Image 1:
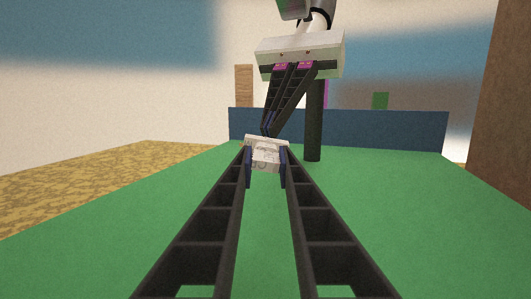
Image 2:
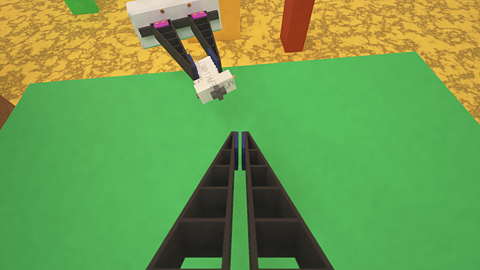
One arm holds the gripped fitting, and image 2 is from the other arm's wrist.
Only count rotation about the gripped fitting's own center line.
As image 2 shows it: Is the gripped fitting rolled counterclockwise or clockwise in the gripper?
counterclockwise
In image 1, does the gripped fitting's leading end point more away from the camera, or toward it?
away
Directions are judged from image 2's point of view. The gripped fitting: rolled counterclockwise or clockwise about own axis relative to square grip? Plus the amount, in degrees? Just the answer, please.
counterclockwise, 10.0°
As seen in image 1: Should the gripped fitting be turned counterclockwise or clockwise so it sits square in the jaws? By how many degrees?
counterclockwise, 10.0°
